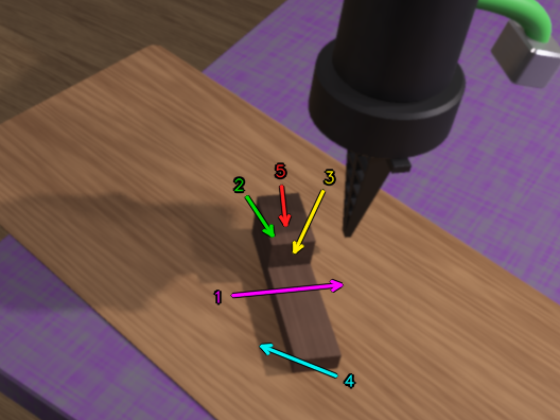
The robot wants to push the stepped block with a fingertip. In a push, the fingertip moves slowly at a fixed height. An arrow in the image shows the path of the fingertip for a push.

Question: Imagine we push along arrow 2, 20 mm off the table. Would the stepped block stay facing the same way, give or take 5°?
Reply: Yes.

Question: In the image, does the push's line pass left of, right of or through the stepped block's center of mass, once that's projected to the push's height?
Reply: Through it

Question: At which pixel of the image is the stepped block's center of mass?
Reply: [289, 267]
